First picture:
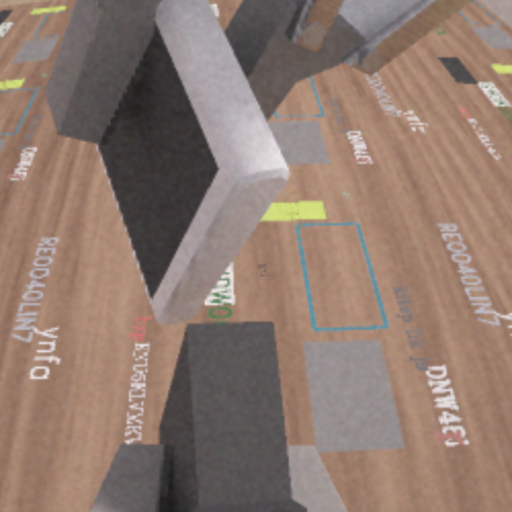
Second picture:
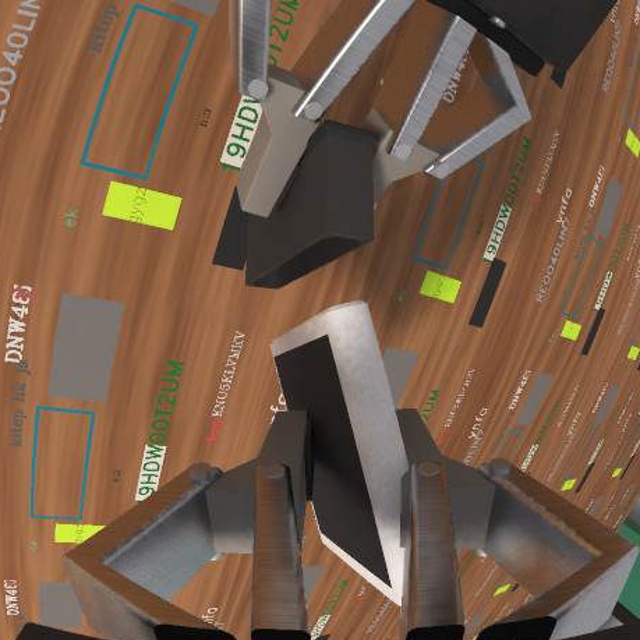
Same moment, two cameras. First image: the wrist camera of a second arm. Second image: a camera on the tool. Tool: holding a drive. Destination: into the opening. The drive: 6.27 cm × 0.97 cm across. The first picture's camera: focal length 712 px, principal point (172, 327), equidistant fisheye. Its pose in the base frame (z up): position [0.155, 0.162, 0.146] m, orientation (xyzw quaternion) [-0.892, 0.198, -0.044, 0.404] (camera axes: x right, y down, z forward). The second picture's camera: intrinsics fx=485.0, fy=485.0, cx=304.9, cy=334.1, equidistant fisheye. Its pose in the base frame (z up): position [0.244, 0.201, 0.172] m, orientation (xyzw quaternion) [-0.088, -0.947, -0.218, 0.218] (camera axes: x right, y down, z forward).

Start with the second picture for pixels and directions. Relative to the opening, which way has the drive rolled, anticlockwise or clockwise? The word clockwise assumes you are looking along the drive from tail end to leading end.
Anticlockwise
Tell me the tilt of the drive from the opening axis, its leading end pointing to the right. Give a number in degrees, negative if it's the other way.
-16
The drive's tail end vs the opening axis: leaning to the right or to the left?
Right
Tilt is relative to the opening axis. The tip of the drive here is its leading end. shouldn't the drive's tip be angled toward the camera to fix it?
no
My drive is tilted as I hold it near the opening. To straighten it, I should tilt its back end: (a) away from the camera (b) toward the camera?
b
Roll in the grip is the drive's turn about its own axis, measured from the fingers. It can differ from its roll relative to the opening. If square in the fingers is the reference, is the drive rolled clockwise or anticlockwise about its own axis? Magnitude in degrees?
Clockwise, 20 degrees
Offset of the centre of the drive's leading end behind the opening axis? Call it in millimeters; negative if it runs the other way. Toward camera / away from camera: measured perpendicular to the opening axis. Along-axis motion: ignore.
-13
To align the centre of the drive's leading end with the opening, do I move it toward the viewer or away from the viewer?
Away
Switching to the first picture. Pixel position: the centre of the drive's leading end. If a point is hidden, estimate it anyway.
(213, 265)
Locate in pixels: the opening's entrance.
(202, 386)
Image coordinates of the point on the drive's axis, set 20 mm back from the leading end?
(176, 172)
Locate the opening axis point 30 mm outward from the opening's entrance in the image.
(191, 243)
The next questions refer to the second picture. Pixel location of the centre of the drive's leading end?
(307, 325)
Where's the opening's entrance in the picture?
(297, 267)
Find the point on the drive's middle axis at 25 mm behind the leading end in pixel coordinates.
(331, 417)
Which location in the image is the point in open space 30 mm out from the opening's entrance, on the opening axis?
(294, 370)
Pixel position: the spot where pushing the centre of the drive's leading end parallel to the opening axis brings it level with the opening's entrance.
(309, 256)
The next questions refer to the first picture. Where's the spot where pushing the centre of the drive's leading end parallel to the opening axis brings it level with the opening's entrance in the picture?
(221, 364)
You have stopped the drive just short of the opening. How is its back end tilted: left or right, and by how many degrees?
Left, 15°
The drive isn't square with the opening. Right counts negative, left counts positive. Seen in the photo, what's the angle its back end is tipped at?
15°
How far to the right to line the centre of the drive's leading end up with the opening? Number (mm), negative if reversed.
-4
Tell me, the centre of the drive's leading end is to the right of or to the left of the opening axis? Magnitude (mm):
Right, 4 mm
